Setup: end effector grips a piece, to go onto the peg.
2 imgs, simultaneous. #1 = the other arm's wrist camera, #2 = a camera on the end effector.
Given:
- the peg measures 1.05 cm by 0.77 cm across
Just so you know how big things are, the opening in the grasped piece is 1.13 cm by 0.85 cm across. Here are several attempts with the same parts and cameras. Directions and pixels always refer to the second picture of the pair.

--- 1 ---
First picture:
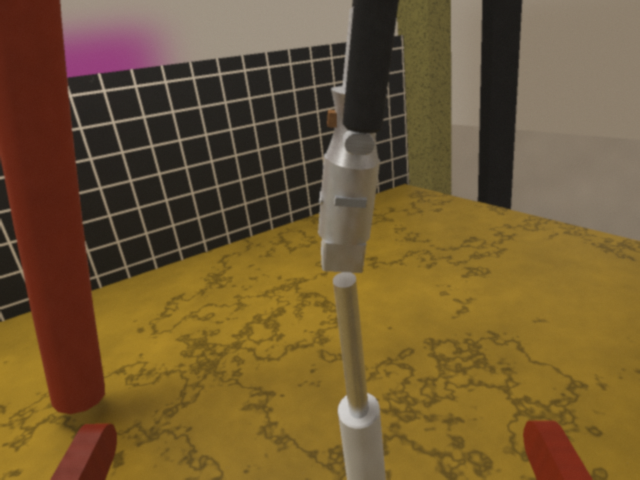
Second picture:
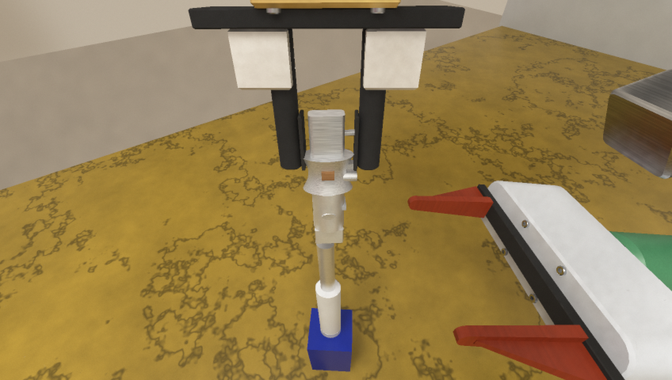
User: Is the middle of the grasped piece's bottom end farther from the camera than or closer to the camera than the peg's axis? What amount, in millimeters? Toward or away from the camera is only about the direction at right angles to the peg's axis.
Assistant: Closer, 0.5 mm

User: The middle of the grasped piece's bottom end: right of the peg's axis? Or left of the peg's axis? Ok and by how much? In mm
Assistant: Right, 2.5 mm

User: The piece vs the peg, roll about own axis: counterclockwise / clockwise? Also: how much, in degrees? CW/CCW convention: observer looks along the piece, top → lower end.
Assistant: Counterclockwise, 6°

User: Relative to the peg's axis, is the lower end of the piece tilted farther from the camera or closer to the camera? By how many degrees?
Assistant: Closer, 11°

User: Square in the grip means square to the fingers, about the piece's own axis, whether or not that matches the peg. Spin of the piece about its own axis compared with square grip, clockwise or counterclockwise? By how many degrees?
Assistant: Counterclockwise, 4°

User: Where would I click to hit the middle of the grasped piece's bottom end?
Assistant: (329, 235)

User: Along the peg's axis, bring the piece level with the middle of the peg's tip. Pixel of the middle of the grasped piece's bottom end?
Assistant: (329, 243)

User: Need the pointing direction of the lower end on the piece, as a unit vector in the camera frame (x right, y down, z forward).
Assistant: [0.00, 0.83, 0.56]

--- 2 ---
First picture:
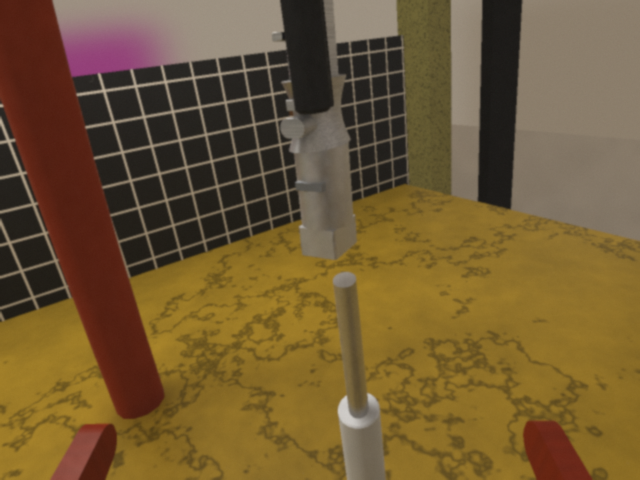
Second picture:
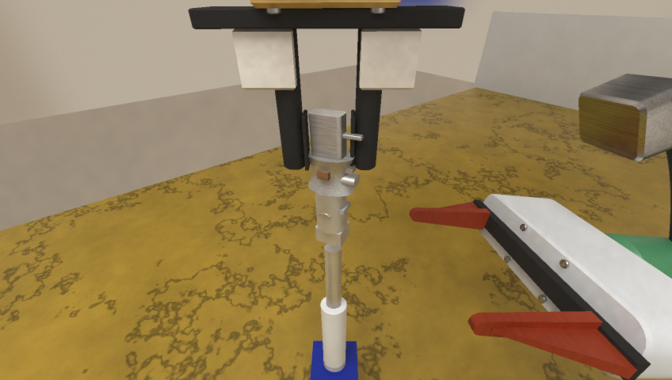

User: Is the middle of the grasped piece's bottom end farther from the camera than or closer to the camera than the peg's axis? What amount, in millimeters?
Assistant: Closer, 3.5 mm

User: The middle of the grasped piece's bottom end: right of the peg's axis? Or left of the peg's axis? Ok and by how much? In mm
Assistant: 0.0 mm

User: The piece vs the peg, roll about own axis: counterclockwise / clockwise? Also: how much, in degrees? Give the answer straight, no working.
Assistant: Clockwise, 25°

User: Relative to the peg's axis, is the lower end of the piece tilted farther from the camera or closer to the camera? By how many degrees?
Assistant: Closer, 2°

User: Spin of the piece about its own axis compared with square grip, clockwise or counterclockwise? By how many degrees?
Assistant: Clockwise, 25°

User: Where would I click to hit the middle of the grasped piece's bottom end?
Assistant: (333, 237)

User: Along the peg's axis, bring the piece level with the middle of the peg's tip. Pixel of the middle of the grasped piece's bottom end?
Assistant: (333, 251)

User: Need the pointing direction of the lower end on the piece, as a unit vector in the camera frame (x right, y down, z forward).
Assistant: [0.03, 0.84, 0.54]

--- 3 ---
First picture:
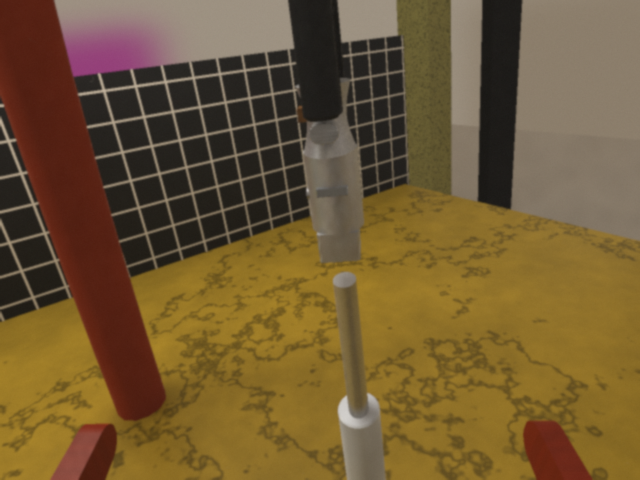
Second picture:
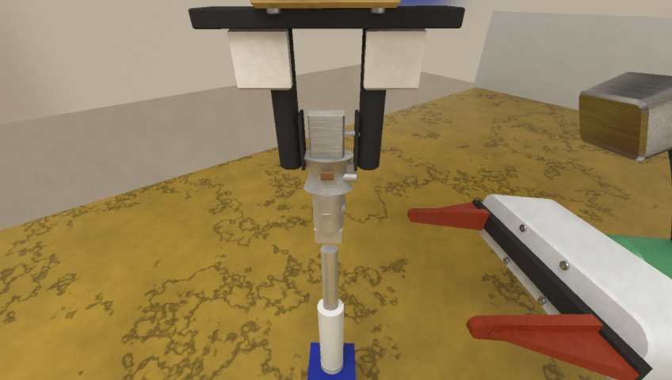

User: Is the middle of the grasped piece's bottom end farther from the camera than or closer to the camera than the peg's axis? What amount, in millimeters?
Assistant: 0.0 mm

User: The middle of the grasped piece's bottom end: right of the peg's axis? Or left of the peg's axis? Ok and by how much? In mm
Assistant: 0.0 mm

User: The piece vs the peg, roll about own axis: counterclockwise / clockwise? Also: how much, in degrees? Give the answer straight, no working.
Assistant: 0°

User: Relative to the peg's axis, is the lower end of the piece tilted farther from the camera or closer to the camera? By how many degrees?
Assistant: 0°

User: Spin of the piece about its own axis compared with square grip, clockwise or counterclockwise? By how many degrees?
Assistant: 0°

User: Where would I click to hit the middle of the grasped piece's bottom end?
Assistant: (329, 235)

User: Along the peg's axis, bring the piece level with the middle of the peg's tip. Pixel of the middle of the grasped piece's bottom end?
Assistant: (329, 248)

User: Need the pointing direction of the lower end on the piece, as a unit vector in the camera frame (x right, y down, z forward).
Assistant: [0.00, 0.83, 0.56]
